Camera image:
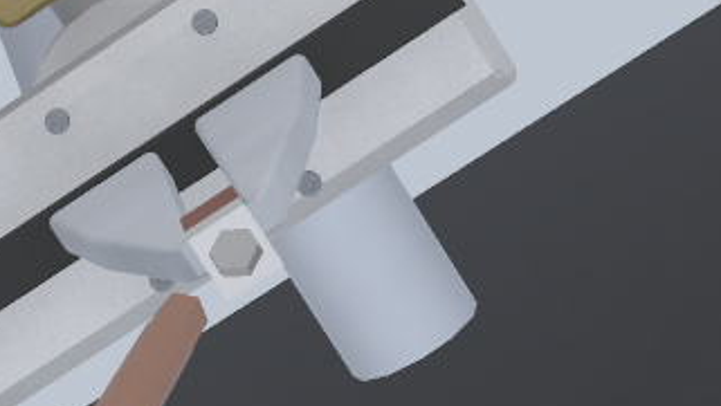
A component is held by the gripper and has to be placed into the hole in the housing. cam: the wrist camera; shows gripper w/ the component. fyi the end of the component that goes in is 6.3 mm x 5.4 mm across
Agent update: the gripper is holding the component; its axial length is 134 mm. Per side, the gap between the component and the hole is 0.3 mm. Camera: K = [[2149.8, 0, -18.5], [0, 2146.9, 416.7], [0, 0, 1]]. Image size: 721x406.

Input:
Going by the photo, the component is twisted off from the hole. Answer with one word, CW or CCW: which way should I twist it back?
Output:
CCW
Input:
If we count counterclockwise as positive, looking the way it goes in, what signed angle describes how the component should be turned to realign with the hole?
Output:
11.7°
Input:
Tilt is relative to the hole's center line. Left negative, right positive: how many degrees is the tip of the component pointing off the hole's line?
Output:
13.0°
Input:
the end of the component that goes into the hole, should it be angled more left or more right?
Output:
left
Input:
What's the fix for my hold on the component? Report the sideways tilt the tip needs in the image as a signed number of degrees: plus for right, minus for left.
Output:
-13.0°
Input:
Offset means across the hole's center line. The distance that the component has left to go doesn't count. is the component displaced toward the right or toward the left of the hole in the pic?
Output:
toward the left
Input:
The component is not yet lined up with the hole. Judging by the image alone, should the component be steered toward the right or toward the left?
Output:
Toward the right
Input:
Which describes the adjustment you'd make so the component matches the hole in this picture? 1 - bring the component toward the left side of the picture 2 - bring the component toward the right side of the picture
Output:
2
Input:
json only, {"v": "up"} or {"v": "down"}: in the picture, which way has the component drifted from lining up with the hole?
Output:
{"v": "down"}
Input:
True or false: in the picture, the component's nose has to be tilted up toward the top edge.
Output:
False
